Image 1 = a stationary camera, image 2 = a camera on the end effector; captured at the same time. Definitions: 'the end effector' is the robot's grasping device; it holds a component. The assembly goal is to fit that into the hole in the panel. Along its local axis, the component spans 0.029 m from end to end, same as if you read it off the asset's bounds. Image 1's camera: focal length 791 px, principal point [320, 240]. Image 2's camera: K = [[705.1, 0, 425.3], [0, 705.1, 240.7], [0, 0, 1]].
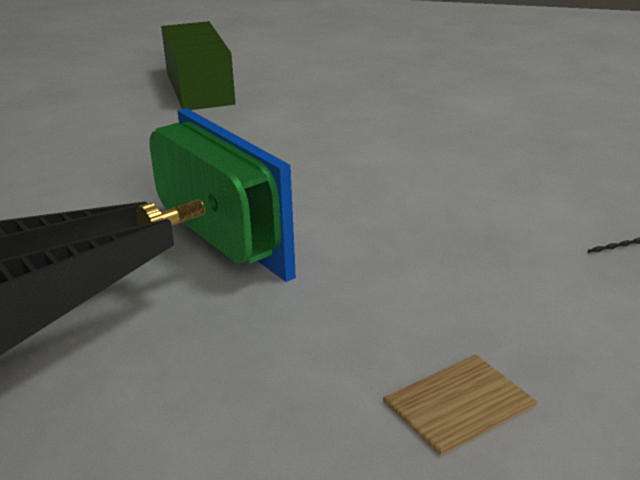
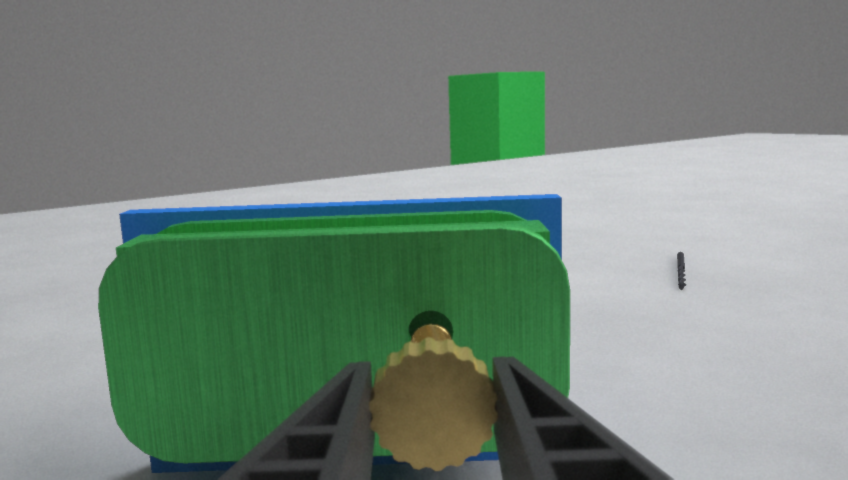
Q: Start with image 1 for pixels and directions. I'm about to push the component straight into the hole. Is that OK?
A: Yes. It's lined up and straight, so push it straight in.
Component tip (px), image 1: [201, 207]
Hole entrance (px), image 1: [212, 202]
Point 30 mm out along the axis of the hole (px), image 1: [157, 222]
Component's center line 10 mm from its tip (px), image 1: [182, 213]
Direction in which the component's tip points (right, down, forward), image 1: [0.79, -0.32, 0.51]
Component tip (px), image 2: [431, 343]
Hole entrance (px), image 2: [430, 332]
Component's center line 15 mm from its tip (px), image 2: [432, 374]
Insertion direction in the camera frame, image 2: [-0.01, -0.20, 0.98]
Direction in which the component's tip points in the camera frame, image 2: [-0.01, -0.20, 0.98]
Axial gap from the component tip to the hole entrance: 6.5 mm
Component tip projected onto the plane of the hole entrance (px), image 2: [430, 332]
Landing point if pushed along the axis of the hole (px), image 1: [212, 202]
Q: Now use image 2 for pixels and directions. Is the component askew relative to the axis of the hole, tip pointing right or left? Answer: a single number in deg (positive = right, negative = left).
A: 0
